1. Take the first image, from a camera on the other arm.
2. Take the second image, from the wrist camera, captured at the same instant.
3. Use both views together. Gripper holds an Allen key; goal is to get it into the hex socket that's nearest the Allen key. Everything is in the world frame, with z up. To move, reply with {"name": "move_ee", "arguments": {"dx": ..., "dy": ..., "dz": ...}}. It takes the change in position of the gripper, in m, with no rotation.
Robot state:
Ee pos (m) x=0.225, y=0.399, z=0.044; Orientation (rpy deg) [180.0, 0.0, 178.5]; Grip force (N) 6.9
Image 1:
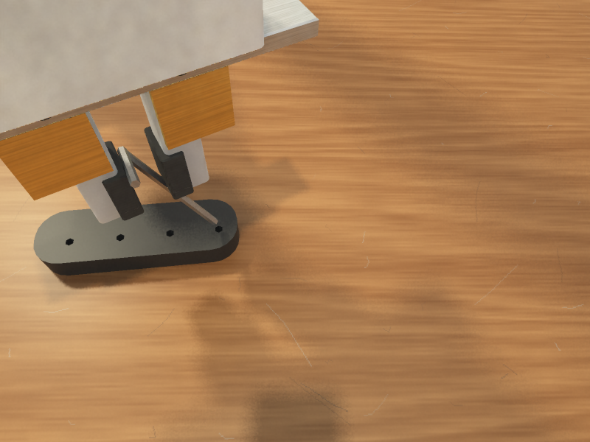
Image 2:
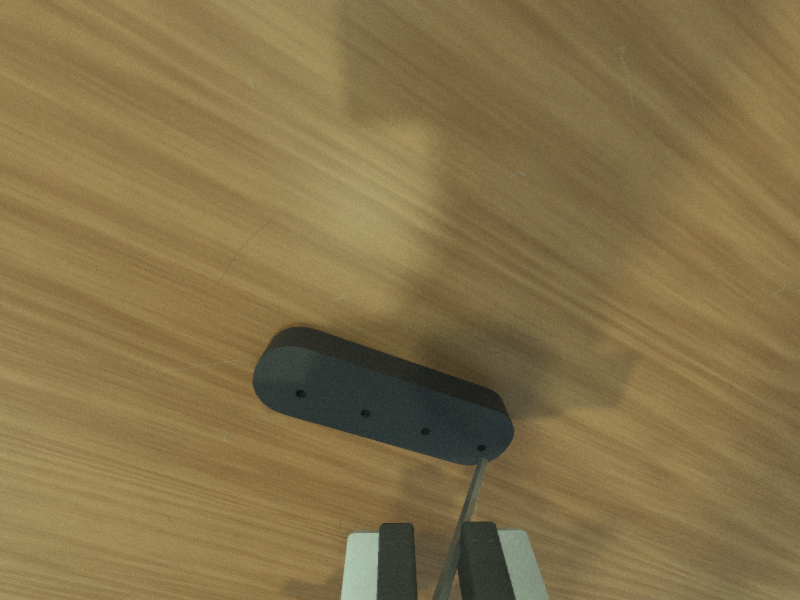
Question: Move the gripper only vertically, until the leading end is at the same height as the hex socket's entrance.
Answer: {"name": "move_ee", "arguments": {"dx": 0.000, "dy": 0.000, "dz": -0.005}}
